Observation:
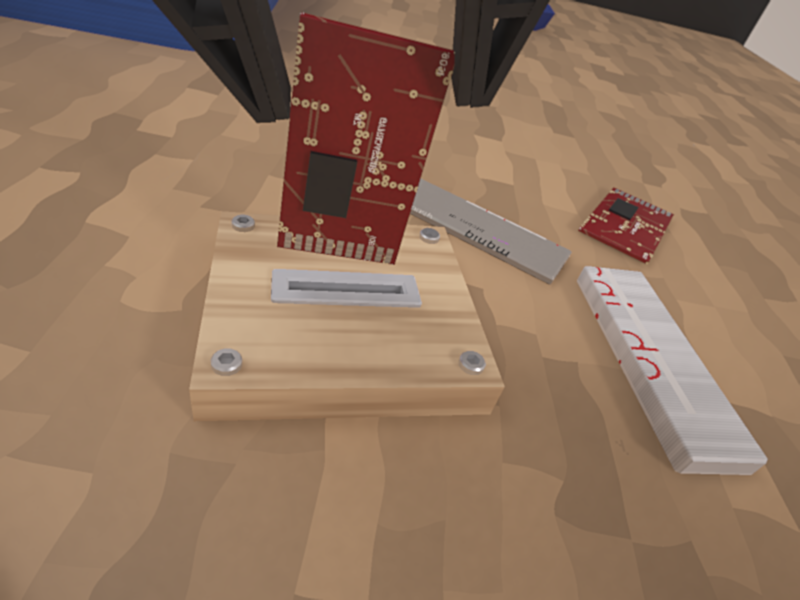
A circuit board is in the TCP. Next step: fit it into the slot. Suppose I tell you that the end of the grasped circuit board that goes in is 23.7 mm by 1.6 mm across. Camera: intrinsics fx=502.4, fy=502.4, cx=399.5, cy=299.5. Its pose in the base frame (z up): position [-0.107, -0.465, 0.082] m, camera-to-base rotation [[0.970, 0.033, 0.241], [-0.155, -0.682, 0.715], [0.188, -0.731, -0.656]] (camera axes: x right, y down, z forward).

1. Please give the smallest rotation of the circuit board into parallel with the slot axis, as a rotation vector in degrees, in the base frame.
[0, -3, 0]
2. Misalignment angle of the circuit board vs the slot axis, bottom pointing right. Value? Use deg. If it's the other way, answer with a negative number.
-2.9
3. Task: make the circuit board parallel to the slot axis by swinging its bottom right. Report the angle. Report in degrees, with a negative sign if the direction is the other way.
2.9
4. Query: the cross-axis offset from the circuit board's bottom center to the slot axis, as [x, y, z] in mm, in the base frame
[3.4, 1.6, 0.0]
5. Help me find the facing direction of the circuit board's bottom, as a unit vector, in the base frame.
[-0.05, 0.00, -1.00]
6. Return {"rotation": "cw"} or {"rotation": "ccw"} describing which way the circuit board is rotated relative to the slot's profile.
{"rotation": "cw"}
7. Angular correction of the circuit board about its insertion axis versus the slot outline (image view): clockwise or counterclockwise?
counterclockwise
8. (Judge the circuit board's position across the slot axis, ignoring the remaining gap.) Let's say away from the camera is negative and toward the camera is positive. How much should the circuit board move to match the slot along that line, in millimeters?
-2.2 mm
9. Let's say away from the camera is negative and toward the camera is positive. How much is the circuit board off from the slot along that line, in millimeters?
+2.2 mm
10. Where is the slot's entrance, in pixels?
(347, 285)
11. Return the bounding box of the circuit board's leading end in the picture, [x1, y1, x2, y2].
[276, 243, 394, 265]
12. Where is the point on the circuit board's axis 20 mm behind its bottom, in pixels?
(355, 165)
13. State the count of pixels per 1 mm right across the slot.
4.6
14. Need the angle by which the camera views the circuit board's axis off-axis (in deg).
53.0
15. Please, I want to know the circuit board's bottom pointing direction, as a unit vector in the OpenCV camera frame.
[-0.24, 0.73, 0.64]
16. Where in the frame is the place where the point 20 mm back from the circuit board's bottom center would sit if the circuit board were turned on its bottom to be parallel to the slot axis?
(349, 164)
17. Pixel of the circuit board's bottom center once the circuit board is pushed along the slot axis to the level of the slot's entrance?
(332, 289)
